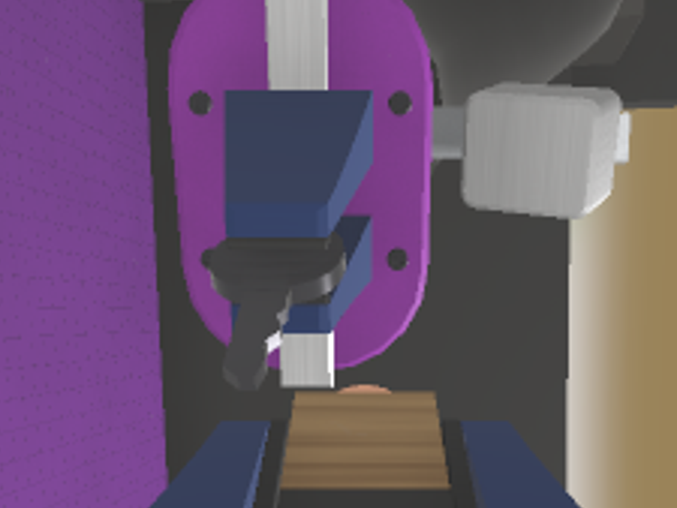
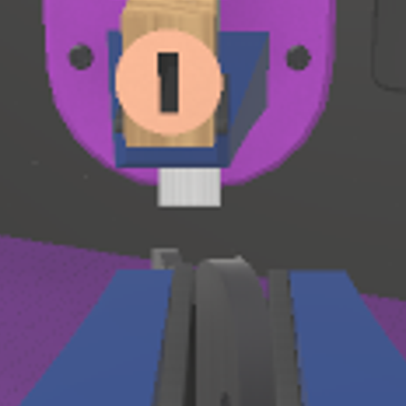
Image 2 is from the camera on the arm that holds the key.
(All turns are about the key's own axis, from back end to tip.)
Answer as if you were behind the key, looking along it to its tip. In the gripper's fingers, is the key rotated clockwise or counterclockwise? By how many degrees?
Clockwise, 3°

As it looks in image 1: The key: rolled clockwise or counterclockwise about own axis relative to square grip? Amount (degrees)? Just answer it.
Counterclockwise, 3°

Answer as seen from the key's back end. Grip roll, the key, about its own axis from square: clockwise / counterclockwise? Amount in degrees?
Clockwise, 3°
